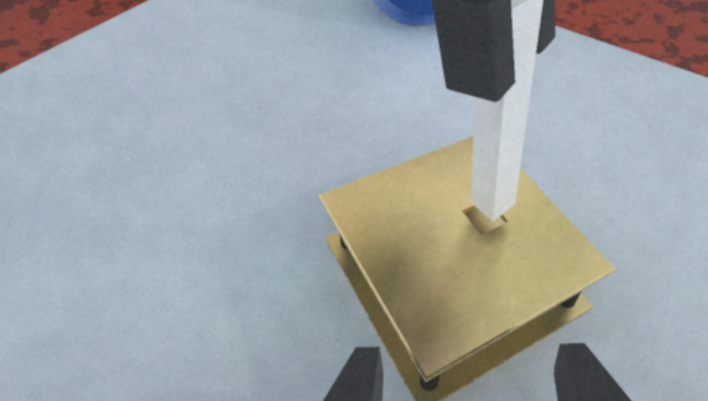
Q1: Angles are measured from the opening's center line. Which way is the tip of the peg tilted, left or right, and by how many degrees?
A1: Right, 5.0 degrees
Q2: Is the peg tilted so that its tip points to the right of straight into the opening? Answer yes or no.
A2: yes
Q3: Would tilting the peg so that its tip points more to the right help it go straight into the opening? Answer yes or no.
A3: no
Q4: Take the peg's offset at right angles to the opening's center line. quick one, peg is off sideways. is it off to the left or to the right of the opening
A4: to the right
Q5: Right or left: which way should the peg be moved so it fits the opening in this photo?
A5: left
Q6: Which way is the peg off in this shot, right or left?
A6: It's off to the right.
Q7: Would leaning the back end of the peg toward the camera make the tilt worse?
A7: Yes
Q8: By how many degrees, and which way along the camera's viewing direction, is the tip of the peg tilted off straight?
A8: 2.4° away from the camera
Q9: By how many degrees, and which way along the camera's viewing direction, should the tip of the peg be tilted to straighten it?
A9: 2.4° toward the camera
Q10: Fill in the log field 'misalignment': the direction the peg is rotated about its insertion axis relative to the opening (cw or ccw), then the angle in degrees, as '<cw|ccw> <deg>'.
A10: ccw 9.5
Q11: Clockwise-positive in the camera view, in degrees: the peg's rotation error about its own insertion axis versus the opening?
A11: -9.5°
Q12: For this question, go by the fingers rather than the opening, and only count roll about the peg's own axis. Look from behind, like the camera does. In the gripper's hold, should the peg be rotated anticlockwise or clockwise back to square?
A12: It should be rotated anticlockwise by 15.3 degrees.
